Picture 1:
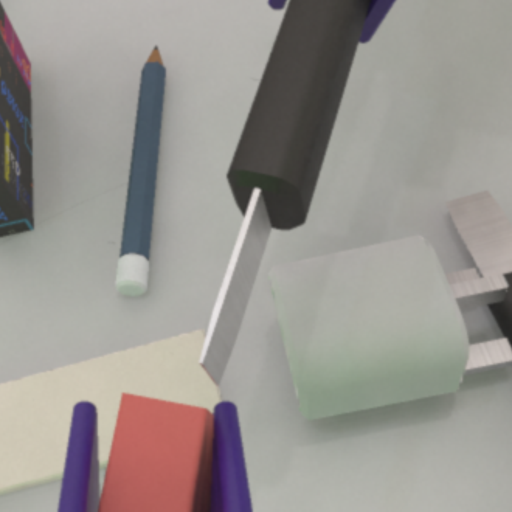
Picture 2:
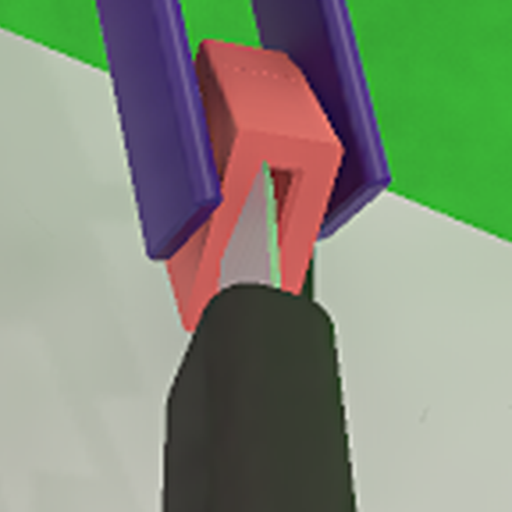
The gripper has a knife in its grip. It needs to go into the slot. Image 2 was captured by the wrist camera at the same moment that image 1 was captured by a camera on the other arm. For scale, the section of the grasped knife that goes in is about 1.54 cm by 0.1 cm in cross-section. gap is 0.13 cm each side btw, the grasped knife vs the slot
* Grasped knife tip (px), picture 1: (209, 375)
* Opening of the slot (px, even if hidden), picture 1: (178, 412)
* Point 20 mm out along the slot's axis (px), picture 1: (198, 294)
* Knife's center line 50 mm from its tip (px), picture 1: (293, 117)
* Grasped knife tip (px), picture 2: (243, 211)
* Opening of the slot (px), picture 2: (261, 239)
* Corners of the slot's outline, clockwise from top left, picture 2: (267, 171), (295, 175), (256, 305), (228, 301)
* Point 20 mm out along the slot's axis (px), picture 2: (296, 326)
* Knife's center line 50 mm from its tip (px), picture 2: (254, 484)
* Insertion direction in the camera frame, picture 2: [-0.19, -0.39, 0.90]
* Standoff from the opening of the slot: 5.9 mm
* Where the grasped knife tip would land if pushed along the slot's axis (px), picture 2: (234, 188)
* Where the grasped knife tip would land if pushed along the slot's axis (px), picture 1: (203, 413)
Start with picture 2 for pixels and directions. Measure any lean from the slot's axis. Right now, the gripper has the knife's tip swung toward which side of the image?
Right
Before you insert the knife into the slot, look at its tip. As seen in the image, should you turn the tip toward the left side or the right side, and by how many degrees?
The left side, 9 degrees
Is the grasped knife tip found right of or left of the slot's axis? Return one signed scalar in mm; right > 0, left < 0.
-0.8
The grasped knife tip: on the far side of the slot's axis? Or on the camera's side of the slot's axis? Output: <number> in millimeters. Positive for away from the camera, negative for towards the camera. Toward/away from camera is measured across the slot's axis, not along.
-7.9
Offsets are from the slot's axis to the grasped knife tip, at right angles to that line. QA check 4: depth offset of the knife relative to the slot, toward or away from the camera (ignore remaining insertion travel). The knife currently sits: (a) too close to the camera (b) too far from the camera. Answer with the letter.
a
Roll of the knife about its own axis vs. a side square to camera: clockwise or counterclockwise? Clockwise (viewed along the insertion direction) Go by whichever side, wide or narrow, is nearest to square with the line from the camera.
Clockwise
